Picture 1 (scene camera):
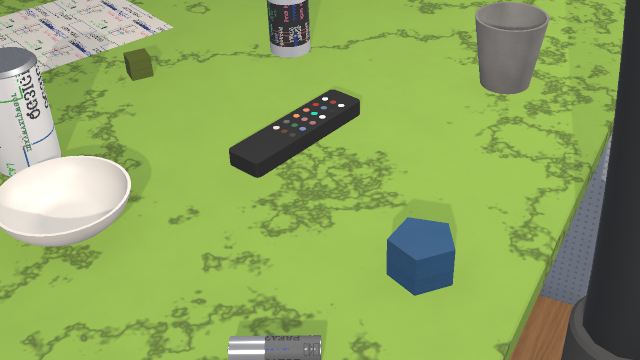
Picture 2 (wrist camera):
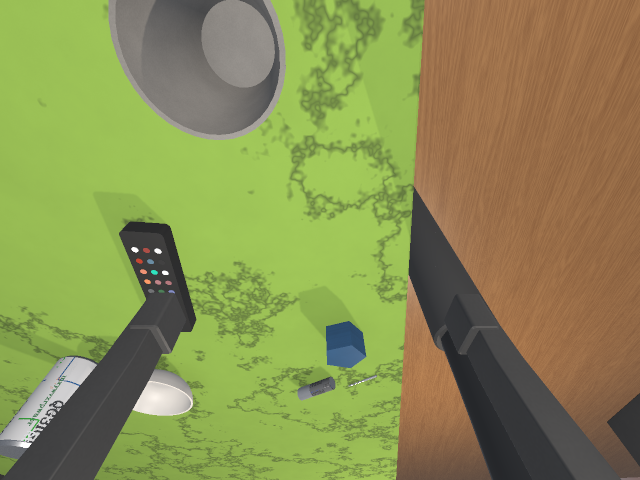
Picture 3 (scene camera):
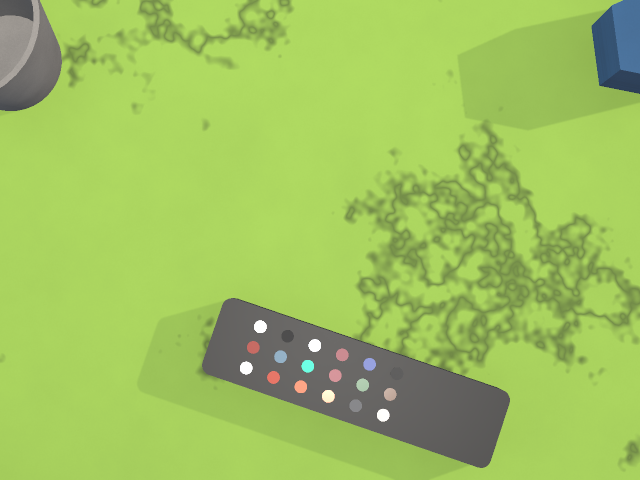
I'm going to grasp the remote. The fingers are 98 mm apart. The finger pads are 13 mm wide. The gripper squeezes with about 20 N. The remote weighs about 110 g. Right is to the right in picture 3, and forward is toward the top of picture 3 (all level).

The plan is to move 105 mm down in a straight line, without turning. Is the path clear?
Yes.
